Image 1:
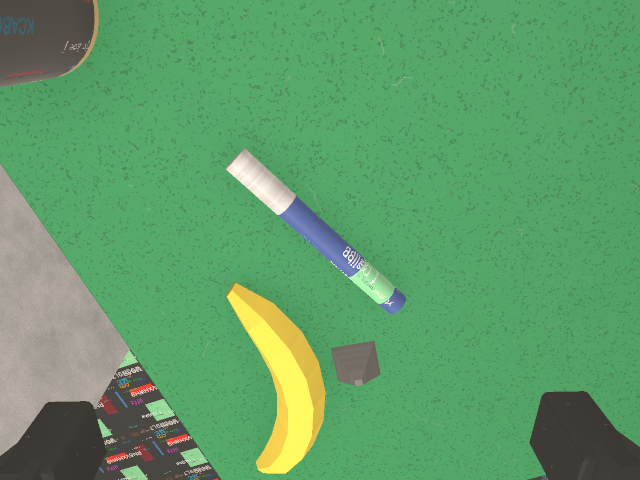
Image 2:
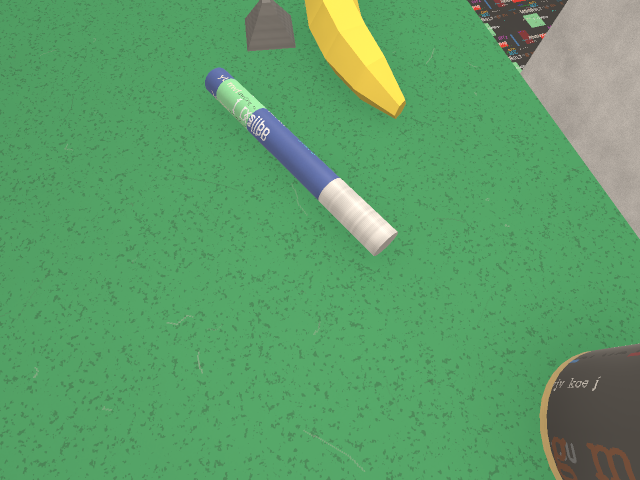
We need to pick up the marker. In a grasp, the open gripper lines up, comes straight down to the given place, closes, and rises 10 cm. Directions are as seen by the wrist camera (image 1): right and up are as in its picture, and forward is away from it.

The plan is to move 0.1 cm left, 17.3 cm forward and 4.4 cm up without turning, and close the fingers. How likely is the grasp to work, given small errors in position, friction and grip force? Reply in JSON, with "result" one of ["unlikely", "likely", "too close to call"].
{"result": "likely"}
